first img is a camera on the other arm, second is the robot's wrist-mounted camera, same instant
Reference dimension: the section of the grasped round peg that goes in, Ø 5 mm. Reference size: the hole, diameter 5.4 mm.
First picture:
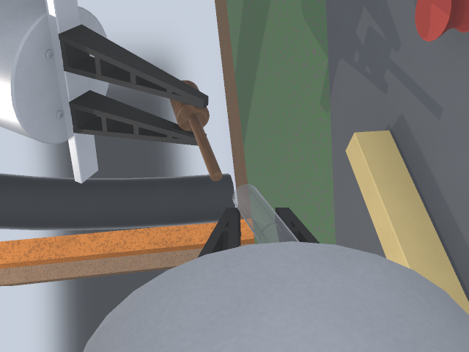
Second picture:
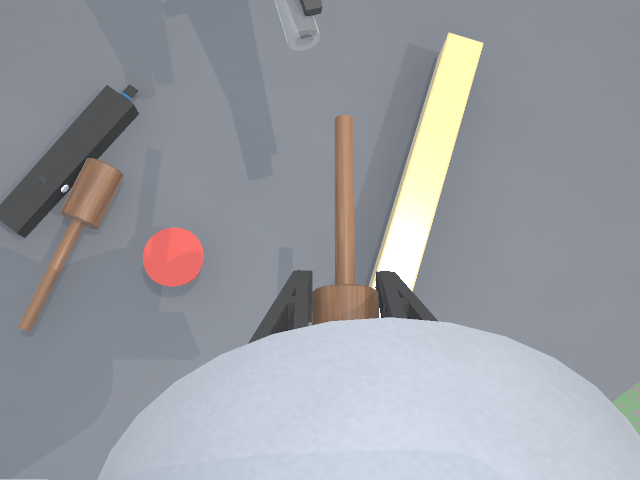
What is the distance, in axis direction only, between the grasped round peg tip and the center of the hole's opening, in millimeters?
29
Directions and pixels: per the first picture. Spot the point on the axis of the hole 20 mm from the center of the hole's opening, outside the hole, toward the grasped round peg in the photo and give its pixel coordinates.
[230, 176]
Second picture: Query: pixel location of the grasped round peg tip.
[344, 119]
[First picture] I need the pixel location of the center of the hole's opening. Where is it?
[245, 196]
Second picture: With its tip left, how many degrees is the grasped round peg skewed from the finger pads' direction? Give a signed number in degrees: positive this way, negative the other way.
0
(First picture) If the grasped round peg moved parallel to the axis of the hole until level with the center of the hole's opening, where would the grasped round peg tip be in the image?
[235, 205]
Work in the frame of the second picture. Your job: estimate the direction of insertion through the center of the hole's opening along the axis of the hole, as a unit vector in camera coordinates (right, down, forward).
[-0.27, -0.92, 0.28]
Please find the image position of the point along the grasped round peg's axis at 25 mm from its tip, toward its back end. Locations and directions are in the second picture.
[344, 207]
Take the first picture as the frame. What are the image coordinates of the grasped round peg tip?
[216, 176]
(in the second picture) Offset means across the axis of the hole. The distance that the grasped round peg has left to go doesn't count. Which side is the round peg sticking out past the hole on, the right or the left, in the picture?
right
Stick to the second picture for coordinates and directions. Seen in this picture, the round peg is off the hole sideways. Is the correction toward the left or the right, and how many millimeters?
Toward the left, 4 mm
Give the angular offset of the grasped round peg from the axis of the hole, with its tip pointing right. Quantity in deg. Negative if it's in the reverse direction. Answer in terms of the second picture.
16
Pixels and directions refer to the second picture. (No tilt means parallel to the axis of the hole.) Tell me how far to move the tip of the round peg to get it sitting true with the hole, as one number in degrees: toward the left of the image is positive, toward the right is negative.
16°
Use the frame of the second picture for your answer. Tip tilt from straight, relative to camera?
4° away from the camera.
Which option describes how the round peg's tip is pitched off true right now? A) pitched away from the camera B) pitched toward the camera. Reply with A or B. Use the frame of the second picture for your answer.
A
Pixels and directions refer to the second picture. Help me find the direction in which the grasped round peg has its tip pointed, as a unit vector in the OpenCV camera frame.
[0.01, -0.95, 0.31]
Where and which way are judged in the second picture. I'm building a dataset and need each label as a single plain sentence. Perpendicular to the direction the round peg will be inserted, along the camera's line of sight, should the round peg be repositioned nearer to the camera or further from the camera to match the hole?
It should be repositioned further from the camera.
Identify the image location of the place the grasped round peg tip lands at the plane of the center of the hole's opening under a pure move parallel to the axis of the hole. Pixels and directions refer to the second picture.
[314, 30]
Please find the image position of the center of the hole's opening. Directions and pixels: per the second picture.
[304, 40]
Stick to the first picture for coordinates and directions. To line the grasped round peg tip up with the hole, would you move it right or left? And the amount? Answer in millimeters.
4 mm right
